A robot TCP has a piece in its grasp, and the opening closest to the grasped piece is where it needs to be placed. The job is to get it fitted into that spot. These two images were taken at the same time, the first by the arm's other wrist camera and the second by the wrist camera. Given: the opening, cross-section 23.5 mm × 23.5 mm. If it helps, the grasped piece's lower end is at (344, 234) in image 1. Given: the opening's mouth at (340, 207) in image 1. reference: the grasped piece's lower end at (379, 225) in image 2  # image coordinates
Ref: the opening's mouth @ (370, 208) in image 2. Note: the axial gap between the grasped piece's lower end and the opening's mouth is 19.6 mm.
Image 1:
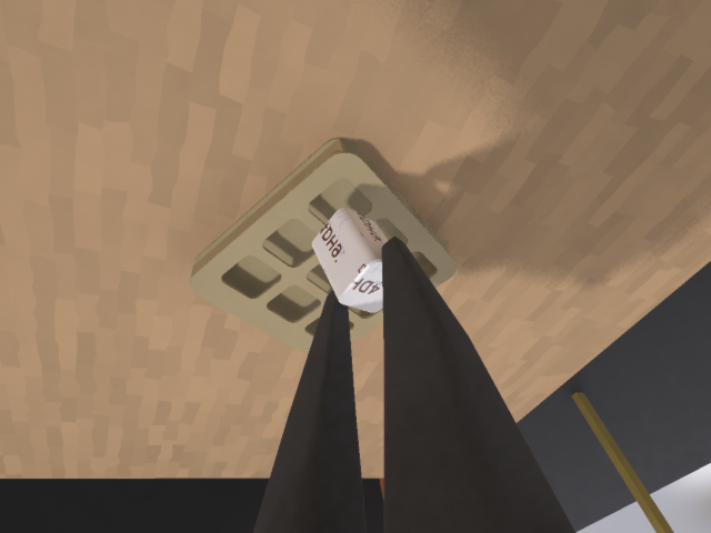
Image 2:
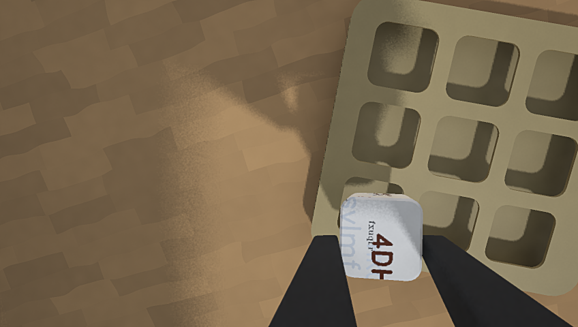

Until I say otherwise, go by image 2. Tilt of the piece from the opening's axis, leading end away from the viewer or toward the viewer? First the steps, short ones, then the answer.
Leading end at (379, 225)
30 mm back along its center line: (380, 237)
If it were straight, that would be at (391, 259)
The difference has a component of 22.9 px toward the viewer
At about 3.34 px/mm, that's 22.9 / 3.34 = 6.9 mm
Its back end leans asin(6.9 / 30) = 13° that way, so its leading end points away from the viewer
=> away

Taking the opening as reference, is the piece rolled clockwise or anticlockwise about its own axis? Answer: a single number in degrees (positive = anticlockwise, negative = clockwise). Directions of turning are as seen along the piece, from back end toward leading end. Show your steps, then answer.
Across its leading end, its midline runs from (348, 224) to (410, 227)
Matched to the opening, that would run from (349, 219) to (409, 232)
So it's rolled about 10° anticlockwise
=> 10

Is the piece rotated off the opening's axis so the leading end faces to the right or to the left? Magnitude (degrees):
right, 2°

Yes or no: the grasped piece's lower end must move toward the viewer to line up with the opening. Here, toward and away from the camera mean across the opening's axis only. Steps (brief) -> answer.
Image 2: leading end at (379, 225), opening at (370, 208)
Image 1: leading end at (344, 234), opening at (340, 207)
Let g be the gap along the axis, d the offset away from image 2's camera, and s the offset to the right in image 2
s ≈ 1.1 mm
In image 2 it looks 6.6 mm out along the axis: 0.29 g + 0.96 d - 0.01 s = 6.6
In image 1 it looks 11.3 mm out along the axis: 0.56 g - 0.43 d + 0.71 s = 11.3
Solving: g = 19.5 mm, d = 1.0 mm
=> yes

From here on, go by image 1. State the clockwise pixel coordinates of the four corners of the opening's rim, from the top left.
(303, 207), (343, 174), (376, 206), (338, 236)

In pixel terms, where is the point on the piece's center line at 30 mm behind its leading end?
(373, 283)

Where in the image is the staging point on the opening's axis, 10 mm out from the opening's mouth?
(343, 219)

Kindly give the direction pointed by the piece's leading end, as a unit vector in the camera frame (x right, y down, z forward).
[-0.38, -0.66, 0.65]

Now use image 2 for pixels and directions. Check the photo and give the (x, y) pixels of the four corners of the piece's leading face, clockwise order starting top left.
(349, 194), (411, 196), (409, 258), (347, 254)

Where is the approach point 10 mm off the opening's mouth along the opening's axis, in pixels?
(372, 216)

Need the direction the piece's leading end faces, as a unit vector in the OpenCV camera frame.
[0.17, 0.03, 0.98]

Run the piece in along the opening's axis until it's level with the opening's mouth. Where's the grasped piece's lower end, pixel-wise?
(373, 210)

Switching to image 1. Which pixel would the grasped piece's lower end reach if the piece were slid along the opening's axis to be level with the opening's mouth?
(338, 208)

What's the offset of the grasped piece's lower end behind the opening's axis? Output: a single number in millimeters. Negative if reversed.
0.5

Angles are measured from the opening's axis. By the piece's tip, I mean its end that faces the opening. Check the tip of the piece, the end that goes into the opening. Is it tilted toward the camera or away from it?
Toward the camera

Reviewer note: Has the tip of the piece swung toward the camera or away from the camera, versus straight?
The tip has swung 5° toward the camera.
